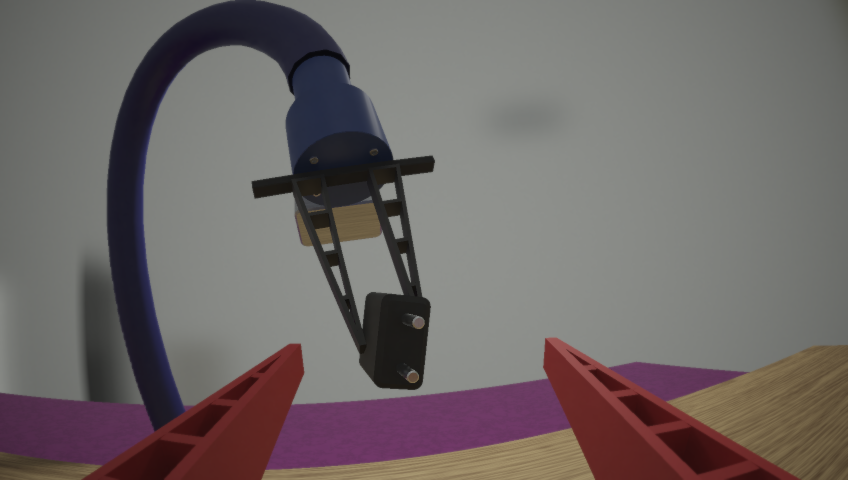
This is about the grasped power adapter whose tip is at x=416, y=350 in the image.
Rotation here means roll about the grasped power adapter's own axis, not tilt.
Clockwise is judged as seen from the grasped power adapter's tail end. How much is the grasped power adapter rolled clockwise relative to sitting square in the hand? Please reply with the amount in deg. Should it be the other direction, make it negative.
-17.5

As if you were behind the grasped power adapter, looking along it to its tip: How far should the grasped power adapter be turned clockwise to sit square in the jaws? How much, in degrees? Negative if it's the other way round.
17.5

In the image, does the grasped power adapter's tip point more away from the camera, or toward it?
Toward

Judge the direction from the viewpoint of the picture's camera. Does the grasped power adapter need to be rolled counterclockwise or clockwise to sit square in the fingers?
Counterclockwise
